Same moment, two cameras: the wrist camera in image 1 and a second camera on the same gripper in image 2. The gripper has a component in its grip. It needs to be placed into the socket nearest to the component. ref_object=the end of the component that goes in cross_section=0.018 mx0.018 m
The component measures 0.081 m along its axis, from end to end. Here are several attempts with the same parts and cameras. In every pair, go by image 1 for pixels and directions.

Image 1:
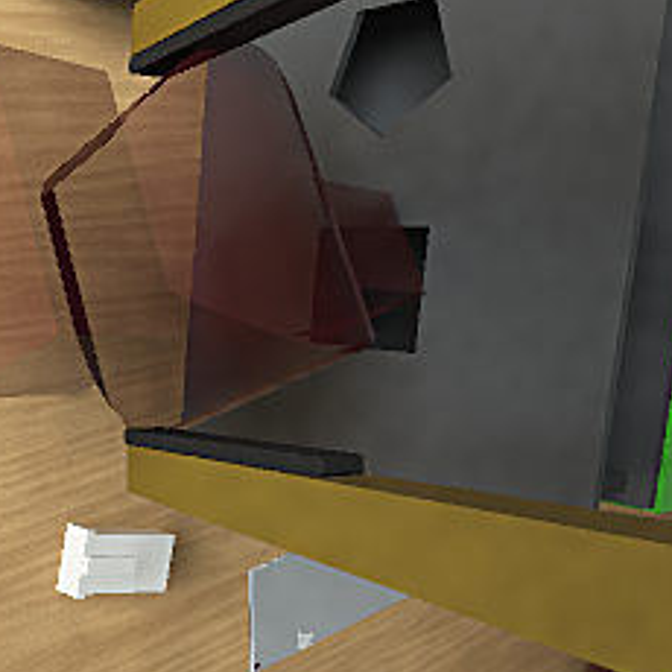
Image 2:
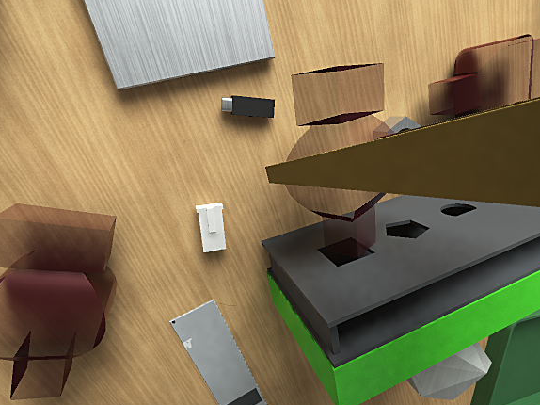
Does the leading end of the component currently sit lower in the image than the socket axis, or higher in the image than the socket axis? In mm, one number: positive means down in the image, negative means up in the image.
-3.4

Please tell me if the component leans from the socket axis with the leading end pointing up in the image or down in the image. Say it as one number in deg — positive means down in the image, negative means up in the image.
2

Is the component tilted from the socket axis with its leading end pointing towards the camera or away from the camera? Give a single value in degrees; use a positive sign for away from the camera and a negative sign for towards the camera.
1

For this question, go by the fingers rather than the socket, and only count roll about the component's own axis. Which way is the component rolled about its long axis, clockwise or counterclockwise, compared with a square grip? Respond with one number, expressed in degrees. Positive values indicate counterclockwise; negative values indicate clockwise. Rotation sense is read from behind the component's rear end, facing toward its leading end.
22

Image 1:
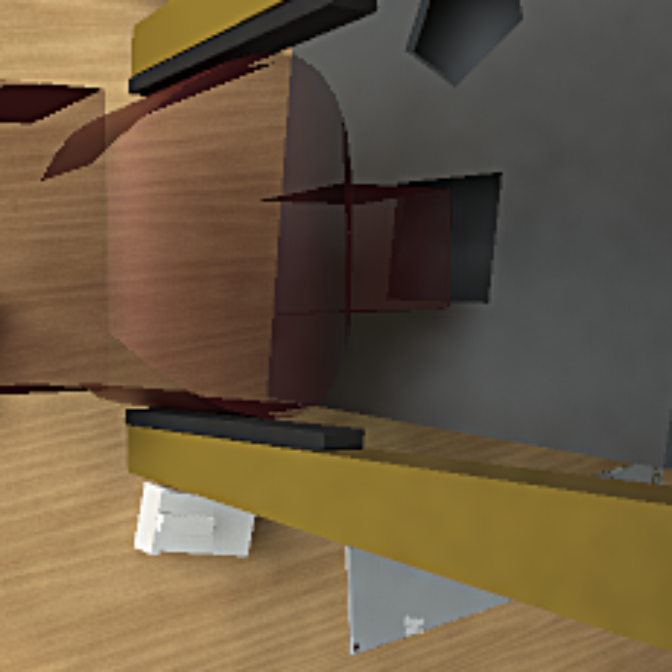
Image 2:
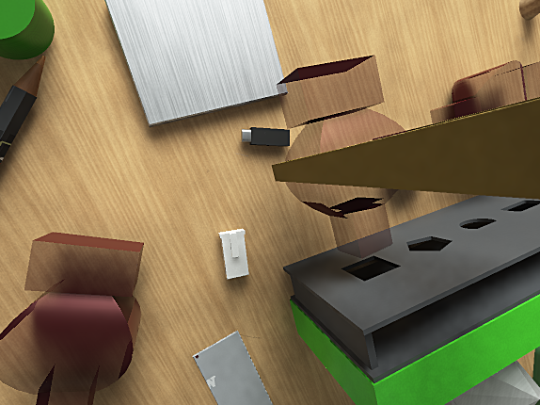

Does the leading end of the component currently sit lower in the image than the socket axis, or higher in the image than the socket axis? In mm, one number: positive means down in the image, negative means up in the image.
2.6

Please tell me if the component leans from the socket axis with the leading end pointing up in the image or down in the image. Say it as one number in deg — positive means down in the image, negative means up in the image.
-1

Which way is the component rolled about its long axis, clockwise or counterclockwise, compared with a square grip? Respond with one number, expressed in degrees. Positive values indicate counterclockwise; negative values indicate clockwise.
0

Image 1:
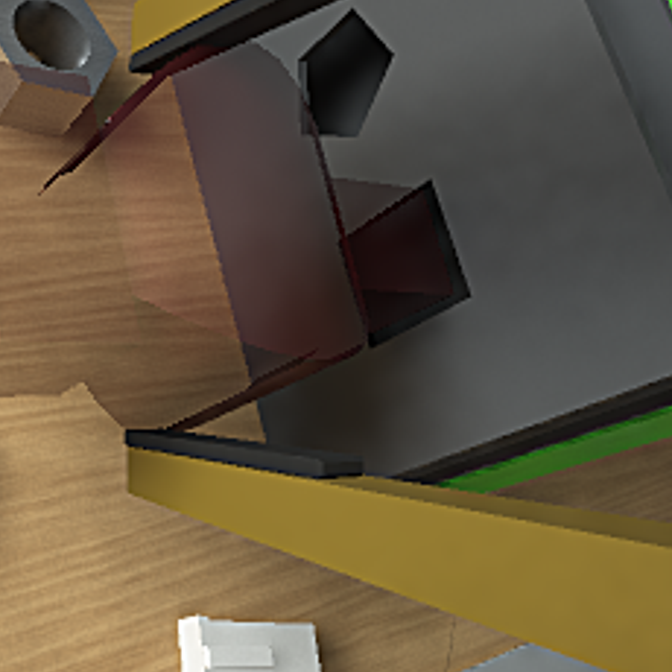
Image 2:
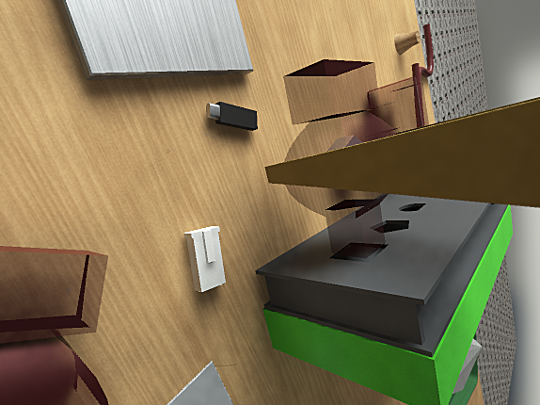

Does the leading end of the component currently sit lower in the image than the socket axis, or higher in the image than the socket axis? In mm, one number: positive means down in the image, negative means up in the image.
-0.1

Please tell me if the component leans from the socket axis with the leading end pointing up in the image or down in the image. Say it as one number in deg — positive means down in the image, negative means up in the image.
1

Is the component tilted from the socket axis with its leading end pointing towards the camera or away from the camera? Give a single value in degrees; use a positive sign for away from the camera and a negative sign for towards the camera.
2

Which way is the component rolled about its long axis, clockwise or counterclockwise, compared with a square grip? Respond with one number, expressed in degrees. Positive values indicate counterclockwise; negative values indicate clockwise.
21

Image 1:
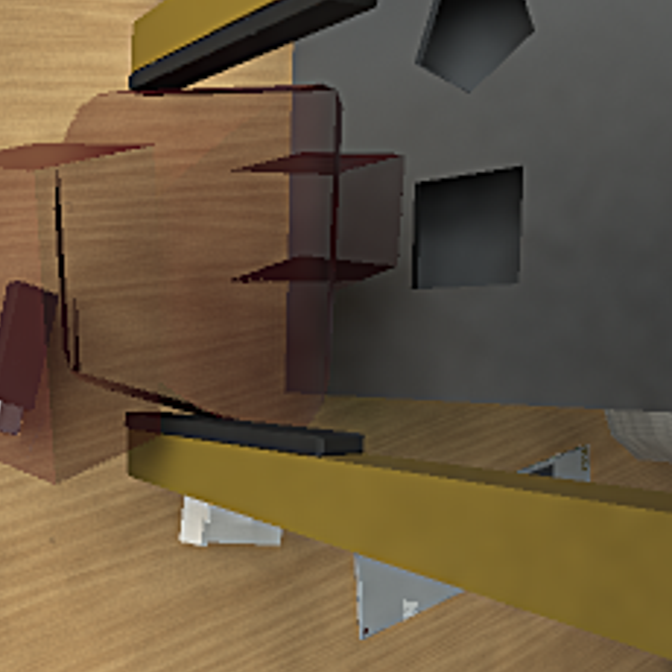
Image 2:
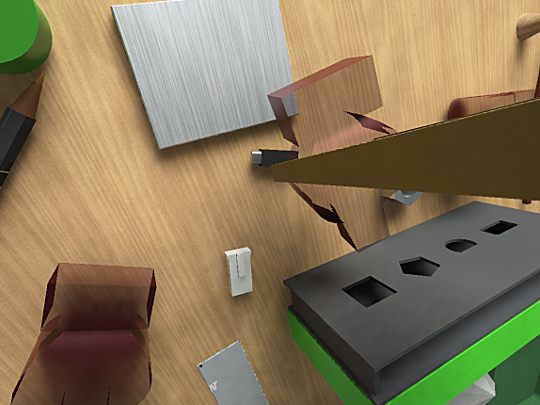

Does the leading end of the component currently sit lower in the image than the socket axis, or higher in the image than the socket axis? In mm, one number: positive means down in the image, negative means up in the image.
-1.8

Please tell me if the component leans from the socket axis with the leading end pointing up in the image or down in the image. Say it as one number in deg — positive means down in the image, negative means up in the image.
-14

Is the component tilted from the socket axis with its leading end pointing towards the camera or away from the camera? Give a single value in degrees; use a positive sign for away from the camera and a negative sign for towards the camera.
8

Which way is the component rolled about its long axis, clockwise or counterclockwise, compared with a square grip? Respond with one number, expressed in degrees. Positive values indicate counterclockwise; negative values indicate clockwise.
-10

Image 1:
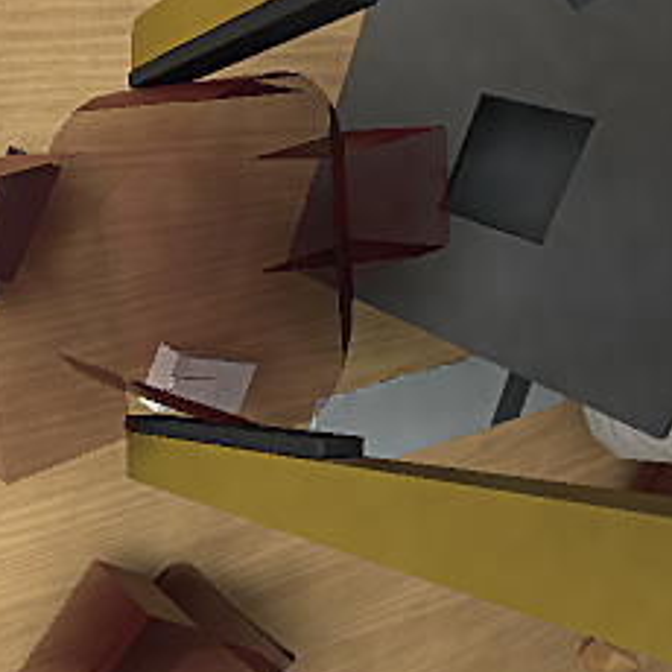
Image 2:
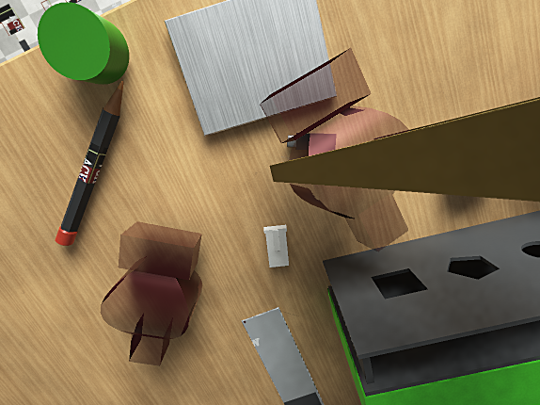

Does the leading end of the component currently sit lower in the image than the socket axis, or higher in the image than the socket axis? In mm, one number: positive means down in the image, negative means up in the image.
3.9

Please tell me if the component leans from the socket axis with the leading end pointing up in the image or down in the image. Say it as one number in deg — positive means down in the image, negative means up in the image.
-15

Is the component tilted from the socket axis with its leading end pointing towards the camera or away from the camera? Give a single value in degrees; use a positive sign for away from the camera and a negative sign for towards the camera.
-4

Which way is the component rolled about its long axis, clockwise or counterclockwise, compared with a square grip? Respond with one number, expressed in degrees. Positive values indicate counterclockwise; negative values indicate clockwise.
-10

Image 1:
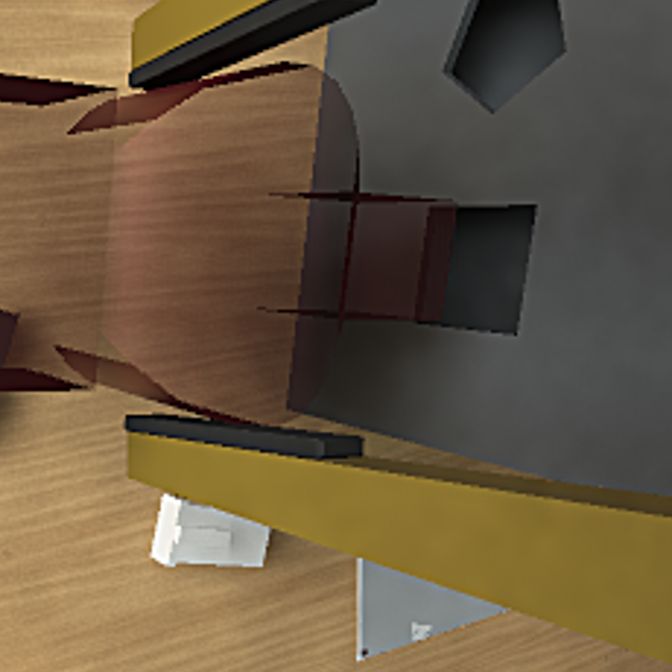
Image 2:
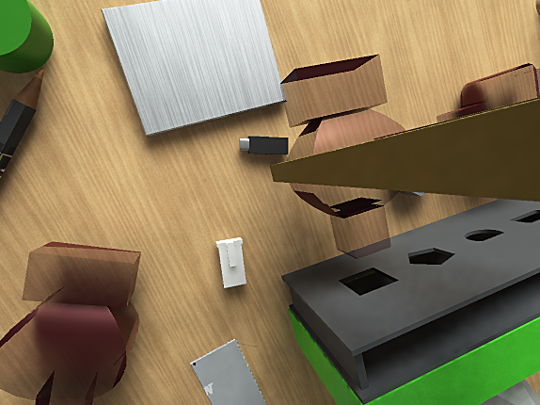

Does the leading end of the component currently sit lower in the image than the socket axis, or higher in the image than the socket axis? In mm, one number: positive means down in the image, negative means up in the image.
-0.8

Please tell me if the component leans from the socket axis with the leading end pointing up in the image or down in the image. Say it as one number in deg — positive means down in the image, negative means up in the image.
0

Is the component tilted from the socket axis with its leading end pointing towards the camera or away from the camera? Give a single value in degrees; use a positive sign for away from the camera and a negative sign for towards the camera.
0

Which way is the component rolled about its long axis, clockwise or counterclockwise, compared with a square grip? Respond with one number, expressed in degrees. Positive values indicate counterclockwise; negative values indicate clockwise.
-7
